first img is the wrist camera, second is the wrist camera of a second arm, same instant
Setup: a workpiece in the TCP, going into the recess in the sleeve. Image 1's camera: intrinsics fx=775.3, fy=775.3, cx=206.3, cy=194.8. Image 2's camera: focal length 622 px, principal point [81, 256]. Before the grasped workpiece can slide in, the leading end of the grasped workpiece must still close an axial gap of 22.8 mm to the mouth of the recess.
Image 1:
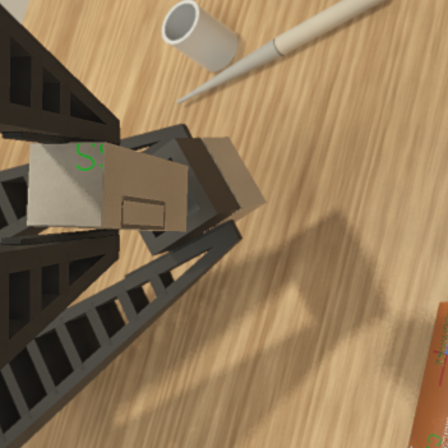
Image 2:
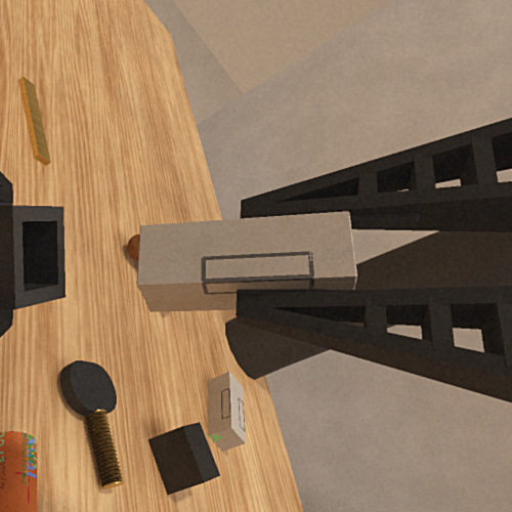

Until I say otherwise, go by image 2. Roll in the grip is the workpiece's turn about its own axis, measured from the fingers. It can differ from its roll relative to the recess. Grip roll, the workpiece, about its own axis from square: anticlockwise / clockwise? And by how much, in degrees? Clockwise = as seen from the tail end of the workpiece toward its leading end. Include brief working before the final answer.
Across its leading end, its midline runs from [143, 299] to [146, 241]
Square in the fingers, that would run from [143, 299] to [146, 241]
So it's rolled about 0°
Answer: 0 deg

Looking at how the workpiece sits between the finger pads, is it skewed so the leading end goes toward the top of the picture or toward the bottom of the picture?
Down

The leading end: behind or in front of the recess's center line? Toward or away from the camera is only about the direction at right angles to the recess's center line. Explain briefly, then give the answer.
Image 2: leading end at [144, 269], recess at [41, 254]
Image 1: leading end at [156, 198], recess at [163, 198]
Let g be the gap along the axis, d the offset away from image 2's camera, and s the offset downward in image 2
s ≈ 3.3 mm
In image 2 it looks 25.0 mm out along the axis: 0.86 g + 0.52 d - 0.01 s = 25.0
In image 1 it looks 1.5 mm out along the axis: 0.49 g - 0.83 d - 0.27 s = 1.5
Solving: g = 22.7 mm, d = 10.5 mm
Answer: Behind

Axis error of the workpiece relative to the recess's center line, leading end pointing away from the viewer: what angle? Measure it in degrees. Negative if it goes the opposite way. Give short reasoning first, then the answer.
If it were straight, the workpiece would be seen about 68° from end-on
It's seen about 79° from end-on
Its tail end leans 79 - 68 = 11° away from the viewer, so its leading end points toward the viewer
Answer: -11

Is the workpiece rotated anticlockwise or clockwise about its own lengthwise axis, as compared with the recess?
Clockwise

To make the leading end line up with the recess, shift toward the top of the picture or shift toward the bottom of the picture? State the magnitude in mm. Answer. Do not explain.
Up, 3.3 mm

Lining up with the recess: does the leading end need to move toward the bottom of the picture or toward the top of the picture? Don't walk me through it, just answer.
Up

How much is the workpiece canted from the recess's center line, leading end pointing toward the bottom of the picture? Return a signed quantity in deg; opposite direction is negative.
4

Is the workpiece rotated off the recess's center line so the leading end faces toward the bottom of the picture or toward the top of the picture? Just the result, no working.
Down
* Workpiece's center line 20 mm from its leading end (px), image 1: [122, 193]
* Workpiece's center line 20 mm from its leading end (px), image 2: [229, 265]
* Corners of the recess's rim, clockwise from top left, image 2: [22, 221], [57, 220], [58, 284], [23, 291]
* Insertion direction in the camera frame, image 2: [-0.89, -0.01, 0.46]
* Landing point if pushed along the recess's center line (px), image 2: [62, 268]
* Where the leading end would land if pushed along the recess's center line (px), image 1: [198, 191]

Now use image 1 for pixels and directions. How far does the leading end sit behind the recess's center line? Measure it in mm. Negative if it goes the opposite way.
-11.1

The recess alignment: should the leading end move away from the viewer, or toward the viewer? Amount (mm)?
Away, 11.1 mm
